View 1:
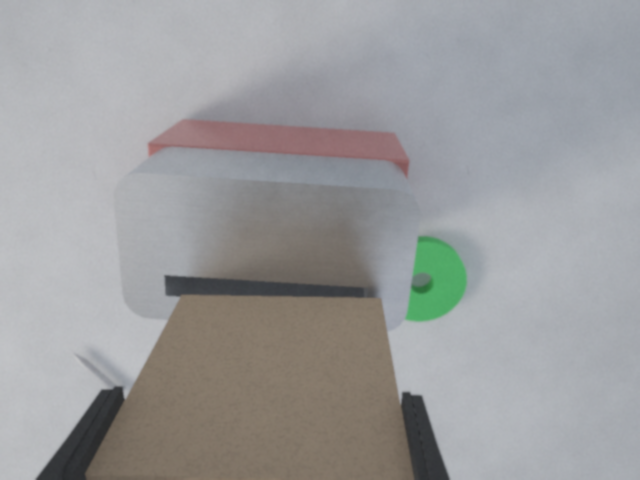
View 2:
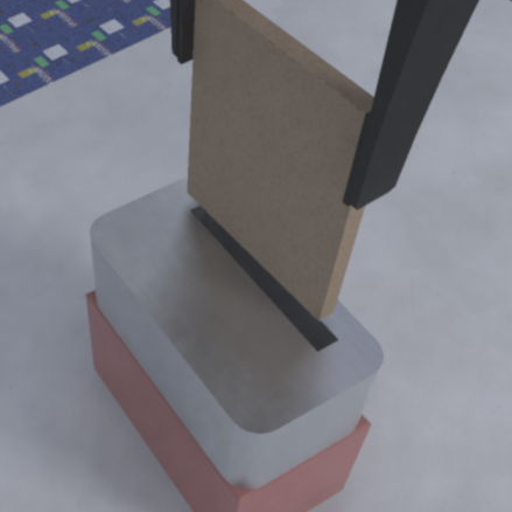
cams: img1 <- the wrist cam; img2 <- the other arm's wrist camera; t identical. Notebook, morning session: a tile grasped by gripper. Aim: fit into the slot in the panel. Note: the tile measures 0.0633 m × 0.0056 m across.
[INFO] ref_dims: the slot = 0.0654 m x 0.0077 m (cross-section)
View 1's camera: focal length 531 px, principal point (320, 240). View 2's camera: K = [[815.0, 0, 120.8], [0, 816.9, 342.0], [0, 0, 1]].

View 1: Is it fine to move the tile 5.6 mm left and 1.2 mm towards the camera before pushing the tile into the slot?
No. Twist the tile 3° clockwise, as seen from its tail end. Then make that move, and slide it straight in.

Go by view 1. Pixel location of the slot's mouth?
(266, 291)

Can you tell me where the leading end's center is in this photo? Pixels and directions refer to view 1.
(281, 303)

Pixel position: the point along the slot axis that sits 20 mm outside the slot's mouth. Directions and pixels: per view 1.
(258, 325)

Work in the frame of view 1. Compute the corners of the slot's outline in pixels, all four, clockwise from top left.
(164, 274), (368, 287), (365, 308), (165, 296)

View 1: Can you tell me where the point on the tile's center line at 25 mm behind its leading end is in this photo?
(273, 349)

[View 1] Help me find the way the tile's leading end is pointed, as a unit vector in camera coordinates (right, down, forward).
[0.02, -0.39, 0.92]

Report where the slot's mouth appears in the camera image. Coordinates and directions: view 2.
(259, 271)

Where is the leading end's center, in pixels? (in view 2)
(255, 249)

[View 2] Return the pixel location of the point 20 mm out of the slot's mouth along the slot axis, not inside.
(267, 225)

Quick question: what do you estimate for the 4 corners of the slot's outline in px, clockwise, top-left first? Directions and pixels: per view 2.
(189, 210), (209, 200), (339, 340), (317, 351)

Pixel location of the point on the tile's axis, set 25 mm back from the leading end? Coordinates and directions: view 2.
(264, 189)

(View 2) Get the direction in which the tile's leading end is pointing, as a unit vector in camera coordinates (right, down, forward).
[0.03, 0.57, 0.82]

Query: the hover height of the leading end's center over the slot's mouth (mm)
3.6

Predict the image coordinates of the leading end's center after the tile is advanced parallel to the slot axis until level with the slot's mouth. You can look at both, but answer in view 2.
(254, 257)

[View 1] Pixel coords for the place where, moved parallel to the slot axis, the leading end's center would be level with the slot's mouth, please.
(282, 298)
